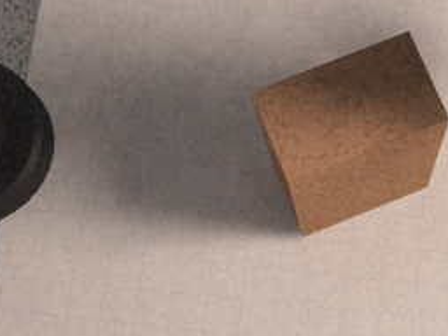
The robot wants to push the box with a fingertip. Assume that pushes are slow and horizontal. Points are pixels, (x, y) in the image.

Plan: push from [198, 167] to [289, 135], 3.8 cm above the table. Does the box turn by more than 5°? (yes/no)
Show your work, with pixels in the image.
In the image, it goes mostly right.
The center of mass is at [349, 145]. Projected to the push's height, it's at [349, 153].
The push's line passes above the center of mass.
Pushing right, above the center of mass, turns it clockwise.
Answer: yes
